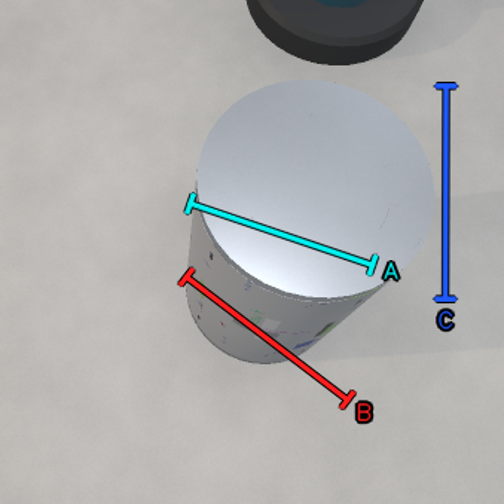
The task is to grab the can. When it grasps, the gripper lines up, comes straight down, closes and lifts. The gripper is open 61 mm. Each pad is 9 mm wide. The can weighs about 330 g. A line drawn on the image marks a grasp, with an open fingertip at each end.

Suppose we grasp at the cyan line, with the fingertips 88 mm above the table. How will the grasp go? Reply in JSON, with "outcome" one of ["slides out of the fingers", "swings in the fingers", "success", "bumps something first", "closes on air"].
{"outcome": "bumps something first"}
